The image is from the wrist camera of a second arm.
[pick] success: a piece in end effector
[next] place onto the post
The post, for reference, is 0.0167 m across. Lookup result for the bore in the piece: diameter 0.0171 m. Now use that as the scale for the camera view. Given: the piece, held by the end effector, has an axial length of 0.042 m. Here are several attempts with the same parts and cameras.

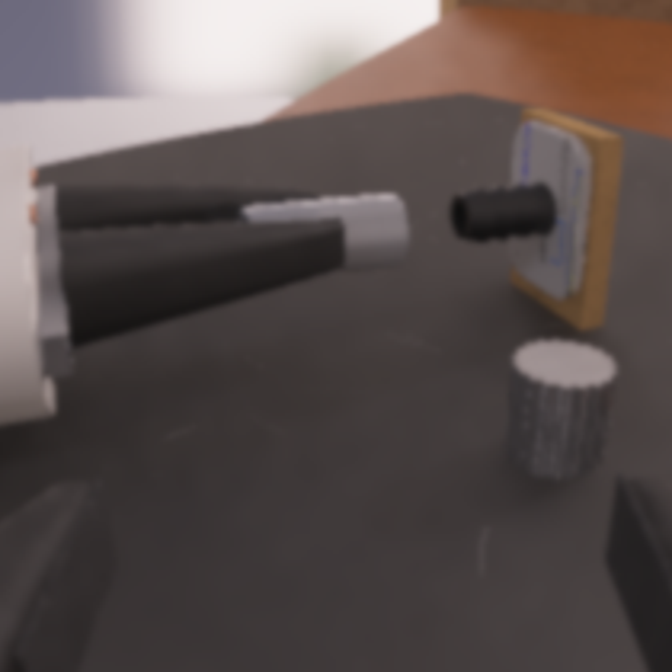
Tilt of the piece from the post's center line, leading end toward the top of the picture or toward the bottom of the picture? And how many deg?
2° down
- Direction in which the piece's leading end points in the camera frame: [0.94, -0.16, 0.30]

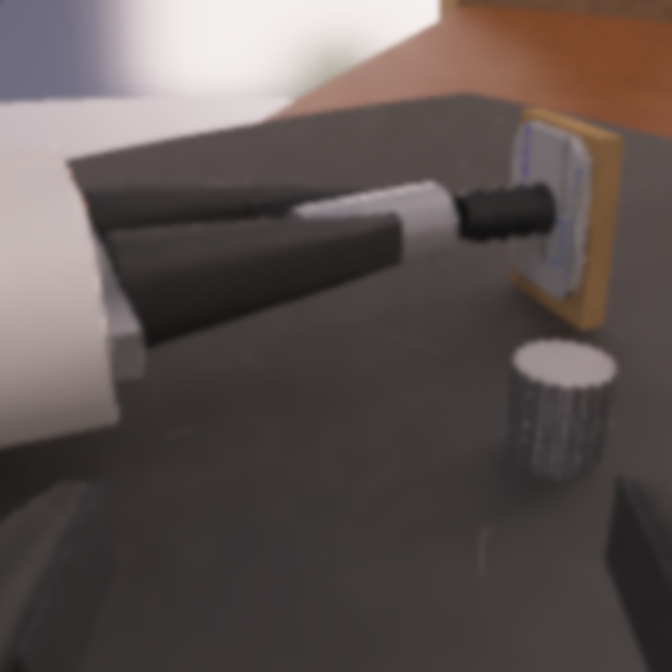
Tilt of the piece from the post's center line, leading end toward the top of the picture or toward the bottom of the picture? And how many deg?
4° up
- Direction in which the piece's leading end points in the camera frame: [0.86, -0.29, 0.42]

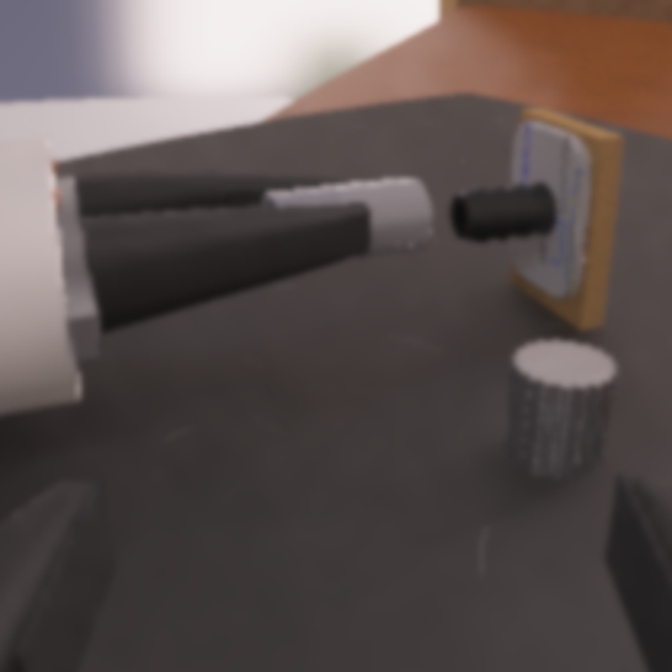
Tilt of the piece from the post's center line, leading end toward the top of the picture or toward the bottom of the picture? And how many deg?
0°
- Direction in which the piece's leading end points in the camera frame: [0.92, -0.20, 0.34]

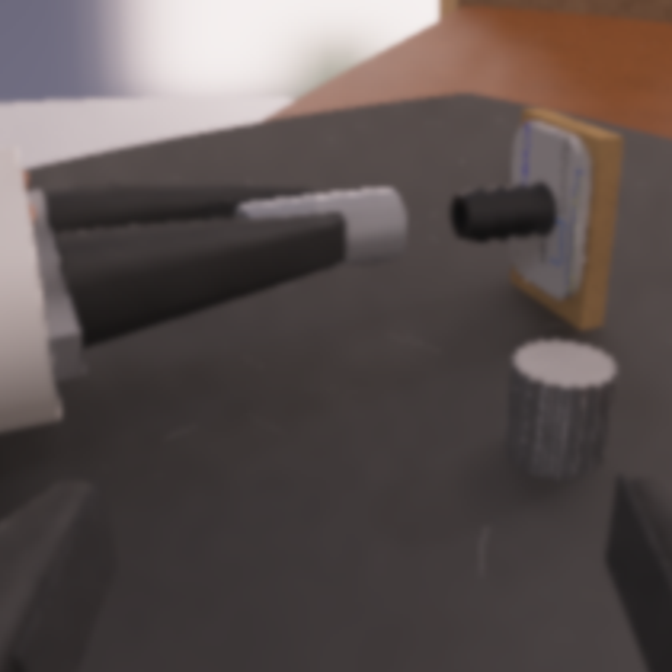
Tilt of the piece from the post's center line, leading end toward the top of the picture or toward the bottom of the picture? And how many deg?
0°
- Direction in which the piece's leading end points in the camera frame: [0.92, -0.19, 0.34]
